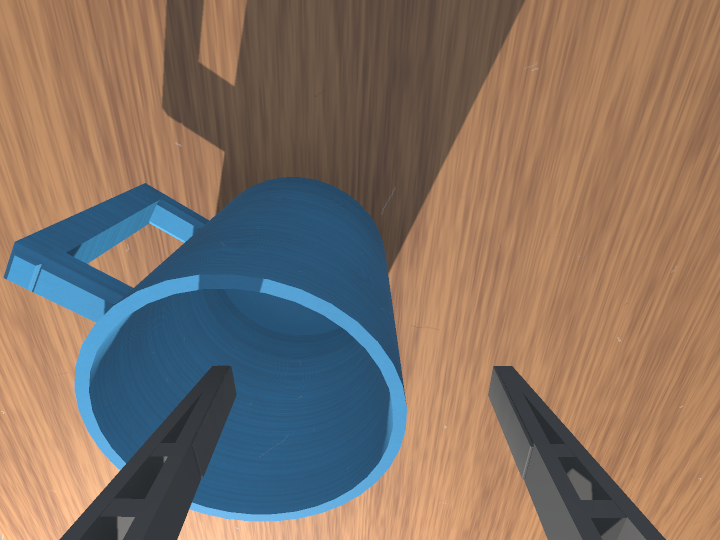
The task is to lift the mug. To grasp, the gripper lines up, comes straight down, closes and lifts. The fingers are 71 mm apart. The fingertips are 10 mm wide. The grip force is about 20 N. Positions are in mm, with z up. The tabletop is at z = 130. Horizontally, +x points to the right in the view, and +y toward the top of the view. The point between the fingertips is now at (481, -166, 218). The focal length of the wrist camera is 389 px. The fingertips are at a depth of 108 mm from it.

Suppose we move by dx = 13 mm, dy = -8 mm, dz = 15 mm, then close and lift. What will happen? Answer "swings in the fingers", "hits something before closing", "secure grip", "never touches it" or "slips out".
never touches it

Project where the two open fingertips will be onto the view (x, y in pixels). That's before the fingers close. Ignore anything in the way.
(273, 448) and (557, 448)

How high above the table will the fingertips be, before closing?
104 mm

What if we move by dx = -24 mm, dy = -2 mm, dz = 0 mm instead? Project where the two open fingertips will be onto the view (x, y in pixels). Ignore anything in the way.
(147, 384) and (401, 385)

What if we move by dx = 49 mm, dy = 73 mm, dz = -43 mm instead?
(409, 89) and (649, 88)
